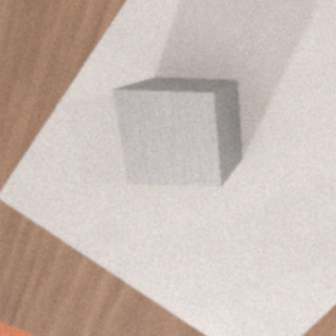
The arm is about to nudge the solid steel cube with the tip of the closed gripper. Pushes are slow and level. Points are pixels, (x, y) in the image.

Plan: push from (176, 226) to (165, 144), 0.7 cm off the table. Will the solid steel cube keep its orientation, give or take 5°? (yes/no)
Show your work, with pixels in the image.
In the image, it goes mostly up.
The center of mass is at (186, 128). Projected to the push's height, it's at (196, 121).
The push's line passes left of the center of mass.
Pushing up, left of the center of mass, turns it clockwise.
Answer: no
